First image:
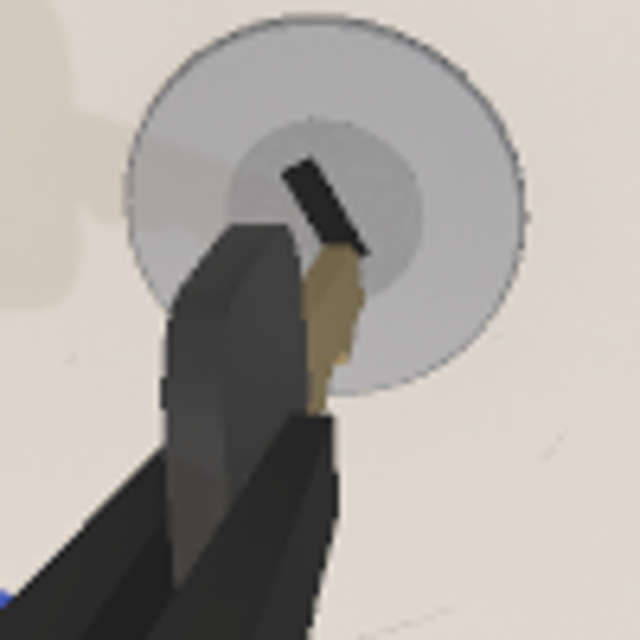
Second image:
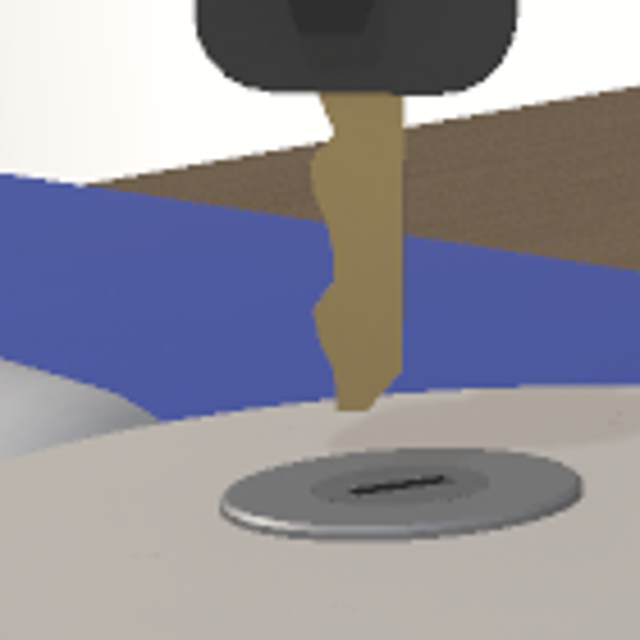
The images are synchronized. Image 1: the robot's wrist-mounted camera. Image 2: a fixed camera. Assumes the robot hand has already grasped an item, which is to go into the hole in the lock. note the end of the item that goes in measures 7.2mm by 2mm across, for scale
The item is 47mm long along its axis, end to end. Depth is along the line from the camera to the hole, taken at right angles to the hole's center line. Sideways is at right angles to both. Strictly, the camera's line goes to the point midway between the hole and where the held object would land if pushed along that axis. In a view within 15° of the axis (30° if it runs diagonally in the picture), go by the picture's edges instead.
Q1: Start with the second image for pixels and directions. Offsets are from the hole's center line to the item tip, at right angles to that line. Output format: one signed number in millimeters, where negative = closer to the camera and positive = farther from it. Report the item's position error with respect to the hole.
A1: -1.8

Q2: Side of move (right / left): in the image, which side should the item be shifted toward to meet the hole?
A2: Right

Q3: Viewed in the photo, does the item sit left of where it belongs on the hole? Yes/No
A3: Yes

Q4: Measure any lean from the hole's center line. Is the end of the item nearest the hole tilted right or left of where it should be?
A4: left

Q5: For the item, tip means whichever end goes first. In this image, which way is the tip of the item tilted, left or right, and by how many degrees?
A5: Left, 4 degrees

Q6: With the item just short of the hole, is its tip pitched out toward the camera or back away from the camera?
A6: Out toward the camera

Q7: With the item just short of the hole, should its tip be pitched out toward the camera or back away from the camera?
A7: Back away from the camera
